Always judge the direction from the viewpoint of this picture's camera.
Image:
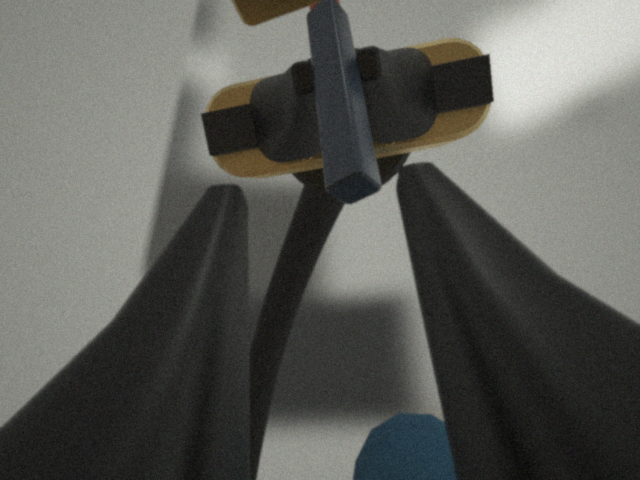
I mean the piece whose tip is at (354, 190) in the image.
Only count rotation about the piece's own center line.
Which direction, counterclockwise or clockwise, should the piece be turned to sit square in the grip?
Clockwise
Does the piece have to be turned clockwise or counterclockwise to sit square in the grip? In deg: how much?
Clockwise, 29°
